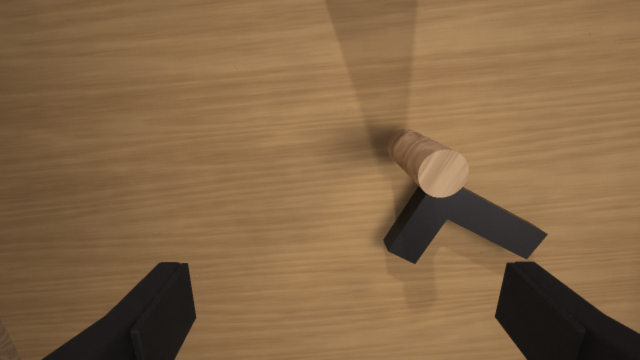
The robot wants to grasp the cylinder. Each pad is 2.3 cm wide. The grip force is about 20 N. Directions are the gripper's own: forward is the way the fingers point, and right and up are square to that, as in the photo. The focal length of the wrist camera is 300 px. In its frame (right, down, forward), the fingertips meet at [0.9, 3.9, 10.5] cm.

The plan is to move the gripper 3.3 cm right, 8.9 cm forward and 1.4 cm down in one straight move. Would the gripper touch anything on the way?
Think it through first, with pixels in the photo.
Path of the gripper's tip: [346, 290] to [385, 218]
Height above the table: 11.4 cm to 2.5 cm
Nothing is in the way.
Answer: No.
